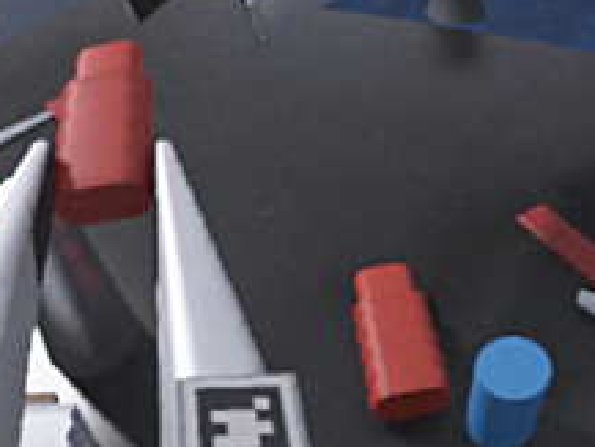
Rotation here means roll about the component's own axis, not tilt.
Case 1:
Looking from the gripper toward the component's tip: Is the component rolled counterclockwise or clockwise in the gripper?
Counterclockwise
